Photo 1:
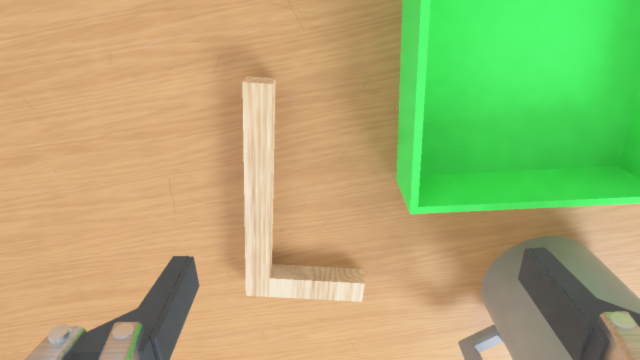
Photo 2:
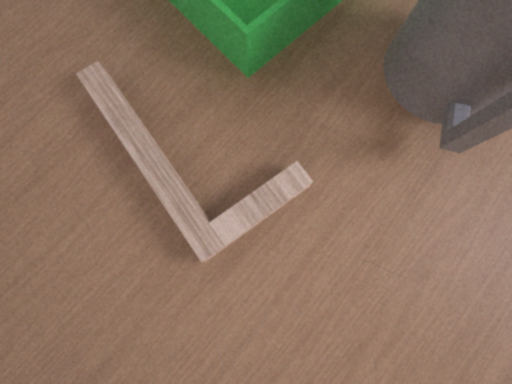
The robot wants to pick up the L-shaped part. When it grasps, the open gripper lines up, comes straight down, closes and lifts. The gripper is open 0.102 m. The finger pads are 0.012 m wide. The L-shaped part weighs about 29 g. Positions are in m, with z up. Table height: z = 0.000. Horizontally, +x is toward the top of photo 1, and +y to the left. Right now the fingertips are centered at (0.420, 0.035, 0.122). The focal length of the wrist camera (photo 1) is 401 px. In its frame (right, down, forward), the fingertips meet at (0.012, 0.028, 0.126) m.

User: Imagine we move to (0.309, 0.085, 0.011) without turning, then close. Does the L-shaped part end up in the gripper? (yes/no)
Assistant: no

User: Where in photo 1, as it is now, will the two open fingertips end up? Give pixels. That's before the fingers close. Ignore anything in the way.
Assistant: (189, 296) and (338, 293)

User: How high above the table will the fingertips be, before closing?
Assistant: 0.011 m

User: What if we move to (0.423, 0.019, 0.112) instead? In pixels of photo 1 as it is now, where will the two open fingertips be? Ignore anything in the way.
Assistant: (251, 244) and (555, 237)

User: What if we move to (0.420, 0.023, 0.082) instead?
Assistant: (252, 208) and (504, 202)
